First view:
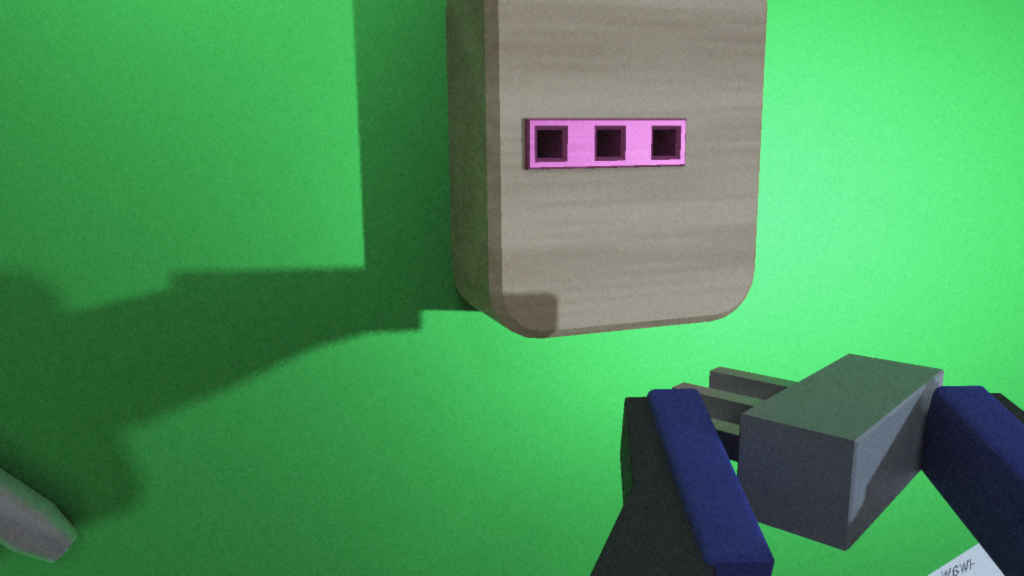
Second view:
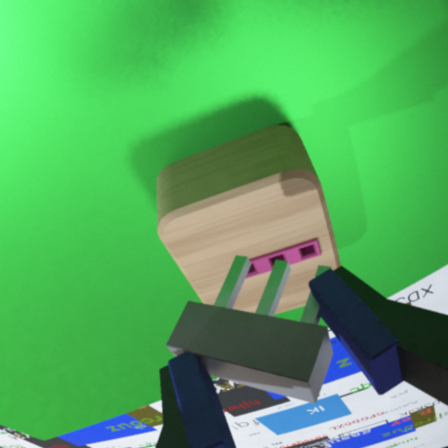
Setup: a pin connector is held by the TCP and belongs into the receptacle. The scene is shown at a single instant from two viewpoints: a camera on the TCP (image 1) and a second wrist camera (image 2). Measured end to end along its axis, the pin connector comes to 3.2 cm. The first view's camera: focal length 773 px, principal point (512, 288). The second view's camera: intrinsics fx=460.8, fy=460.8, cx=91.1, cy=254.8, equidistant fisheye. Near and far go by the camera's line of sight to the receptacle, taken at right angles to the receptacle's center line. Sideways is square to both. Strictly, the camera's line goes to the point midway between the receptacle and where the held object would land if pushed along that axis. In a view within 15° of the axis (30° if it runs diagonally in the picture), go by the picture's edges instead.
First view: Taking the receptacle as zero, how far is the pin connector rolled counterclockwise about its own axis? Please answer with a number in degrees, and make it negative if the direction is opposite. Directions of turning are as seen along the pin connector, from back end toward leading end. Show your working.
Across its leading end, its midline runs from (676, 406) to (677, 384)
Matched to the receptacle, that would run from (677, 406) to (677, 384)
So it's rolled about 1° clockwise
Final answer: -1

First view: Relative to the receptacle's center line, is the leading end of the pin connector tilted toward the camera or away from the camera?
toward

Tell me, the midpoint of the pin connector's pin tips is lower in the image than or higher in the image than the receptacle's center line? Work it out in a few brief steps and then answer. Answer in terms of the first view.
Leading end at (677, 395), receptacle at (610, 143)
Gap along the axis ≈ 33.7 mm
Pushed straight in, it lands at (585, 344)
Its miss has a component of 200.8 px down in the image
Scale that way ≈ 5.23 px/mm
Offset = 200.8 / 5.23 = 38.4 mm
Final answer: lower
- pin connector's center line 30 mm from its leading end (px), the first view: (882, 444)
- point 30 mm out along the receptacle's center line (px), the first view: (699, 142)
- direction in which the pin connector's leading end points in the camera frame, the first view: [-0.75, -0.12, 0.66]
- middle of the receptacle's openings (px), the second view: (278, 261)
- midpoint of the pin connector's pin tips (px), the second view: (283, 264)
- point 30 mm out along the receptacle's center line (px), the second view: (292, 329)
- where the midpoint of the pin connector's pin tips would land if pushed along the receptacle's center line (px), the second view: (262, 183)

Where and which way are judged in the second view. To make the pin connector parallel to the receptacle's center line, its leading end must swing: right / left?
left
